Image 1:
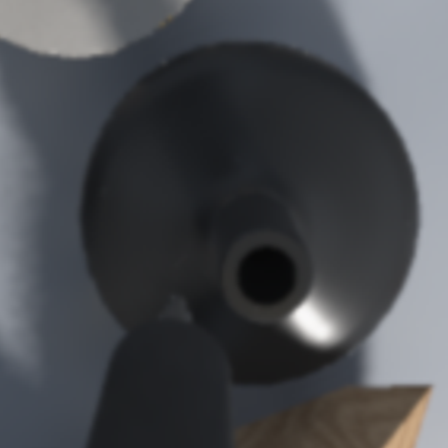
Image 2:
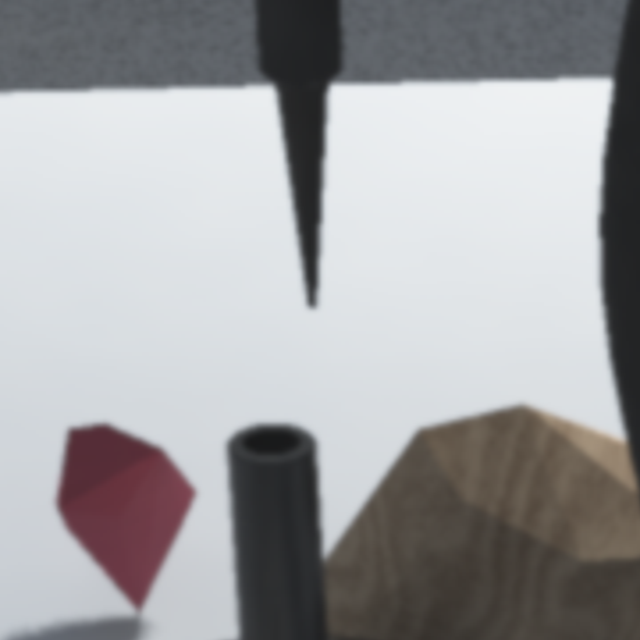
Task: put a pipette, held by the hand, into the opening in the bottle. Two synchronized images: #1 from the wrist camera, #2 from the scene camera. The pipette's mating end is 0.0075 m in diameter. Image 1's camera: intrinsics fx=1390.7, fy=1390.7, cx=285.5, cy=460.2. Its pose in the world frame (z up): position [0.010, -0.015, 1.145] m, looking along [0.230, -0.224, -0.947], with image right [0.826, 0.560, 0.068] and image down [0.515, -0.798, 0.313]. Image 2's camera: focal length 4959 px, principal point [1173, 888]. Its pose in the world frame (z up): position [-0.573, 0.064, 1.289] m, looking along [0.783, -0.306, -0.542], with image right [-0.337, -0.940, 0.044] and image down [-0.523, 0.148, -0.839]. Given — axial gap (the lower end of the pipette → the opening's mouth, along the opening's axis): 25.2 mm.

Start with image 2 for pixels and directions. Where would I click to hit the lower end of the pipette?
[312, 306]
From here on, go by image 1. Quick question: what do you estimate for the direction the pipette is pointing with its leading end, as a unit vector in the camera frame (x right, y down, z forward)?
[-0.05, -0.31, 0.95]
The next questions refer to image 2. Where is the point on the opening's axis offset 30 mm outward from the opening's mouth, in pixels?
[259, 244]
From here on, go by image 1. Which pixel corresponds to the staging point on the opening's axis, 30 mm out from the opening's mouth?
[281, 326]
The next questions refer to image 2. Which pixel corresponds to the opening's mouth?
[271, 442]
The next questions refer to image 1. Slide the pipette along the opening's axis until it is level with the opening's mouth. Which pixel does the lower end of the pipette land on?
[178, 261]
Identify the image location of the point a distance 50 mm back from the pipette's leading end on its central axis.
[163, 428]
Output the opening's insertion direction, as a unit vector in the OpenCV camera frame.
[-0.07, -0.31, 0.95]
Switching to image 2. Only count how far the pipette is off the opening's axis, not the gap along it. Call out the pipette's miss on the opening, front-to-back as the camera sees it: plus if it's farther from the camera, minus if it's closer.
-9.8 mm
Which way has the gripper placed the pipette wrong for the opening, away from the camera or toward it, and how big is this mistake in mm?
Toward the camera, 9.8 mm.
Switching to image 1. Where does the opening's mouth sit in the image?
[266, 276]
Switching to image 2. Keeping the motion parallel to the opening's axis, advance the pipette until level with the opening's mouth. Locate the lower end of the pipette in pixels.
[321, 473]
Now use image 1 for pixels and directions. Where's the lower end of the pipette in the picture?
[176, 301]
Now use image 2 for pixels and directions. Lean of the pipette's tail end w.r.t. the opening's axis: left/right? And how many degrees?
0°
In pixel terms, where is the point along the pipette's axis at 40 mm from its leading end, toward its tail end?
[299, 29]
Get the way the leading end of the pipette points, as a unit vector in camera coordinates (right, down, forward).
[-0.05, 0.83, 0.55]
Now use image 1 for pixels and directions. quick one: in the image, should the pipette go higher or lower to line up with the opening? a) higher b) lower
b
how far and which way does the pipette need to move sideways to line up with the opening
11.6 mm right
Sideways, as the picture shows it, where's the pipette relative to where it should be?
Too far left
